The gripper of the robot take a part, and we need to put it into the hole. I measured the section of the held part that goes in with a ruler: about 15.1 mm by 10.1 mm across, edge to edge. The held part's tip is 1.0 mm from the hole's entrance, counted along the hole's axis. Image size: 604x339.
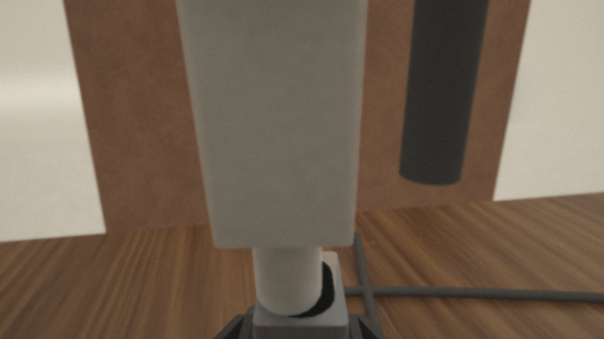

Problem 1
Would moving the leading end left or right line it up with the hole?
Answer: Right

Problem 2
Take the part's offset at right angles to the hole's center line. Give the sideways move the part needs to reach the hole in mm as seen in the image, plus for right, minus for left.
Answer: +1.8 mm

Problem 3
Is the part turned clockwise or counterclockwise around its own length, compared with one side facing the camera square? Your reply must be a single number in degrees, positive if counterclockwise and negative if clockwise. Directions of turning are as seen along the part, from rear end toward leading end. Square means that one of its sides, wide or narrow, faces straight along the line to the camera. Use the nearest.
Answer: -3

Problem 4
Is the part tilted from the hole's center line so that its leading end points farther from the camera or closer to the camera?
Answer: Farther

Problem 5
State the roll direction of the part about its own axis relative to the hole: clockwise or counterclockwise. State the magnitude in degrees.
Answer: 0°

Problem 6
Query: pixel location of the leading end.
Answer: [289, 279]

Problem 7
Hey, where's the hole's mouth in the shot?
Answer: [300, 283]

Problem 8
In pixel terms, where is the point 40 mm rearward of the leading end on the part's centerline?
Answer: [278, 12]

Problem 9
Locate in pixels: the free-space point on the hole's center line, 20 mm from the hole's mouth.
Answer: [300, 168]

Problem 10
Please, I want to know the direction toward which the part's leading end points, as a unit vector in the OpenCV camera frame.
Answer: [0.02, 0.90, 0.44]

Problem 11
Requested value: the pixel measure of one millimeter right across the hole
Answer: 6.1

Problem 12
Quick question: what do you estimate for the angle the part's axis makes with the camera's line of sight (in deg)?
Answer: 47°

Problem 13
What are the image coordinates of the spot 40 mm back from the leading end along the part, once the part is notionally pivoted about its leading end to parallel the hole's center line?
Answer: [286, 12]

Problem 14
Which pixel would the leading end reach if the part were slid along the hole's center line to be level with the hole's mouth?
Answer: [289, 284]

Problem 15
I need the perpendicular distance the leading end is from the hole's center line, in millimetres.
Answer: 1.9 mm
